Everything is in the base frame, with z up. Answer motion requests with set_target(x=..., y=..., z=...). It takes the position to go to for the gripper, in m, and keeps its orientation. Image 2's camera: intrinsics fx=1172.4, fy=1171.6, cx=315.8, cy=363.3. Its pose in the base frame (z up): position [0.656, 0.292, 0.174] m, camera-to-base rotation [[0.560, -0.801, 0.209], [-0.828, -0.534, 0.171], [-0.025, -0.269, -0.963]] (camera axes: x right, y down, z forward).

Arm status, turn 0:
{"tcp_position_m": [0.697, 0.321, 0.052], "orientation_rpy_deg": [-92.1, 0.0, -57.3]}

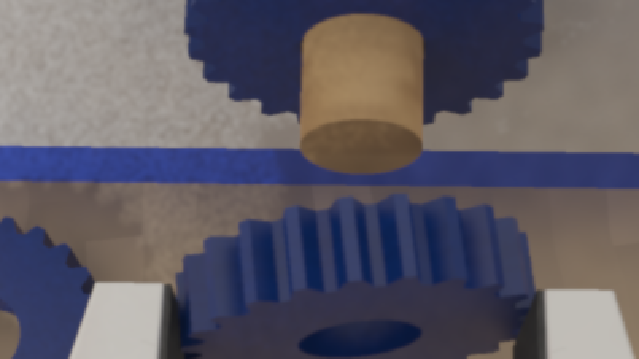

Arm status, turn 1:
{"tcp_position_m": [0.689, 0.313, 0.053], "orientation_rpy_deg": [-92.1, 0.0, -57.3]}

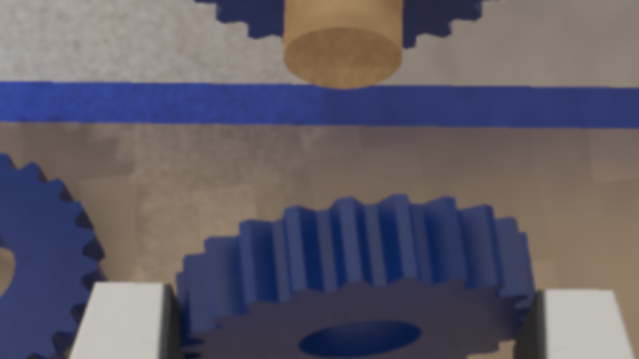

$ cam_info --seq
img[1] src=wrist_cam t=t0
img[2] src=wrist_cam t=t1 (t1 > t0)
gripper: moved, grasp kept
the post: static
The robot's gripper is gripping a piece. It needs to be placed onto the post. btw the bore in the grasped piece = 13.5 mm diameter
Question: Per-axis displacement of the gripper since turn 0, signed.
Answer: [-0.008, -0.008, 0.001]
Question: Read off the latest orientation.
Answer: [-92.1, 0.0, -57.3]
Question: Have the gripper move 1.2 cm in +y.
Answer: set_target(x=0.689, y=0.325, z=0.053)
